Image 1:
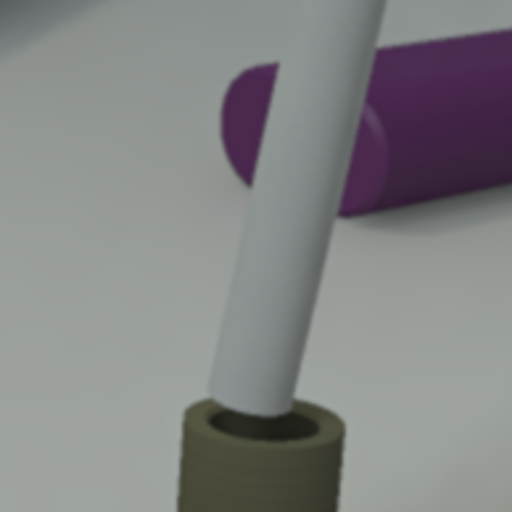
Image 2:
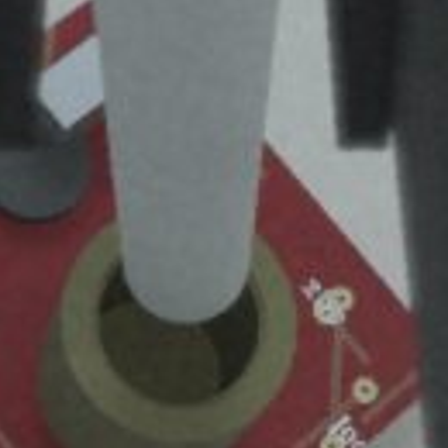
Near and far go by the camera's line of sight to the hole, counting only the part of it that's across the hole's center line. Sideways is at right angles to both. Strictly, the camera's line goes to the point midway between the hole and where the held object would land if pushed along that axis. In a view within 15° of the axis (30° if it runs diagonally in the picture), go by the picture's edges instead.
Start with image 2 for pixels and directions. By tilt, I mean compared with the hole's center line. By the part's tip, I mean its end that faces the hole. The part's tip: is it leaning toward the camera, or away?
away
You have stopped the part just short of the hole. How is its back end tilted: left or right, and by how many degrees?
Left, 6°
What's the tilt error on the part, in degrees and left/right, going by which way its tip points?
6° right
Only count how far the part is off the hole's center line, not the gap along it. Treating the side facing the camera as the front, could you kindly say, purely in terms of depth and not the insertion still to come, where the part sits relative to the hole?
Behind it
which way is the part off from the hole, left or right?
left
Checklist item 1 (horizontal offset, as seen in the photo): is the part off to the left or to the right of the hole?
Left
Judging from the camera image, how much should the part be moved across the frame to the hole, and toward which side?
1 mm toward the right
